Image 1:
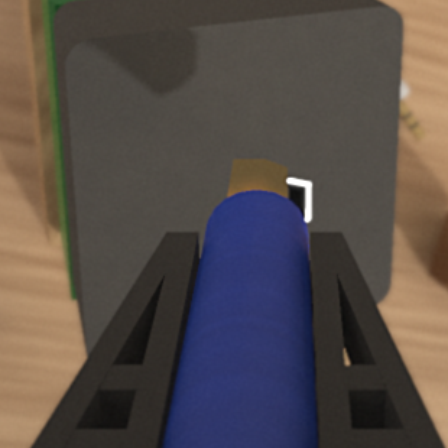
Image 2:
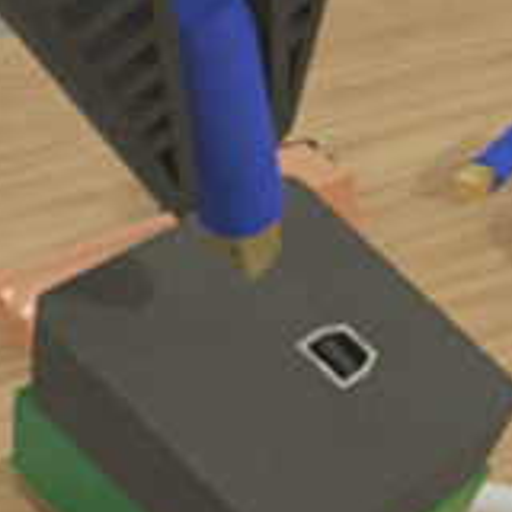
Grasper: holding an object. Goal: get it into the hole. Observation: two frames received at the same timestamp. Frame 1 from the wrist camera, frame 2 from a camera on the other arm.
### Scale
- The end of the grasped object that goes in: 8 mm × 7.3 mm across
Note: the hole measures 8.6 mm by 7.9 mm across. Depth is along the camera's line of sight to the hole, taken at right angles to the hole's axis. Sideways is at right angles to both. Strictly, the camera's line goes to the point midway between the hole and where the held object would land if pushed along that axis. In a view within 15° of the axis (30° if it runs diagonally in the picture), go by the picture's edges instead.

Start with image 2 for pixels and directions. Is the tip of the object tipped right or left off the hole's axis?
right
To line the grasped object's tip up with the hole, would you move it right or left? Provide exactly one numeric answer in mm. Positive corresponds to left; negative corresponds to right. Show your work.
Tip at [250, 247], hole at [340, 353]
Gap along the axis ≈ 15.4 mm
Pushed straight in, it lands at [232, 318]
Its miss has a component of 113.4 px left
Scale that way ≈ 6.72 px/mm
Offset = 113.4 / 6.72 = 16.9 mm
Answer: -16.9
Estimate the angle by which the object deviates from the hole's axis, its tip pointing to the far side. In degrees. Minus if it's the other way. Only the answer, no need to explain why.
17
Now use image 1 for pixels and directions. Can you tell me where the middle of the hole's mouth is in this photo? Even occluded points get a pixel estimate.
[284, 206]
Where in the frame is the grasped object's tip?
[260, 185]
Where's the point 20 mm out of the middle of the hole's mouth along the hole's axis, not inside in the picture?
[335, 279]
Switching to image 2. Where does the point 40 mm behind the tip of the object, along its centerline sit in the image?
[202, 58]
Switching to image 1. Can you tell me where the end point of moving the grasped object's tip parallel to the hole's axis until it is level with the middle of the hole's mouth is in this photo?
[228, 137]
